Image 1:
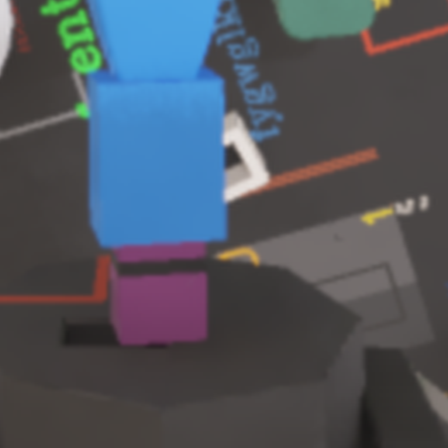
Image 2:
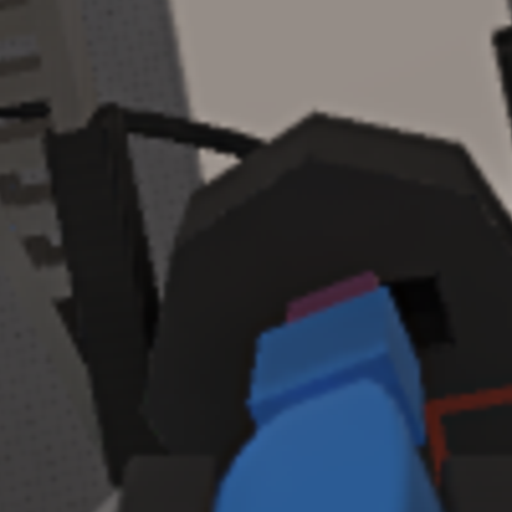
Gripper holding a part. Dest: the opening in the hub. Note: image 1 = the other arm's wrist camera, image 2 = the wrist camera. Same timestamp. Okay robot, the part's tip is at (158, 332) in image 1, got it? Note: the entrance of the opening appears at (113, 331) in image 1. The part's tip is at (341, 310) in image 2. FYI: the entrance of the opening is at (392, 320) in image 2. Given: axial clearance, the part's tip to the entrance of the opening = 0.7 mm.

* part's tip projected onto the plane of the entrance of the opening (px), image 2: (341, 307)
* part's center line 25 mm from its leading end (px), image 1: (152, 45)

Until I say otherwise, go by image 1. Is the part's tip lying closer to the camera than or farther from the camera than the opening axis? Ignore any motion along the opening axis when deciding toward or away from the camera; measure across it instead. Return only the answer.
closer

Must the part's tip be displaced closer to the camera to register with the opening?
no
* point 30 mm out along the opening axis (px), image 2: (398, 482)
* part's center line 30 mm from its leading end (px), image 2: (334, 472)
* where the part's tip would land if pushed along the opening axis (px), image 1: (159, 340)

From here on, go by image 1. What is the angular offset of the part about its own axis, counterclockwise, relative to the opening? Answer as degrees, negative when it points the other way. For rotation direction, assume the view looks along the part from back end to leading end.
11

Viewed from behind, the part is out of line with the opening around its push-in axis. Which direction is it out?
Counterclockwise
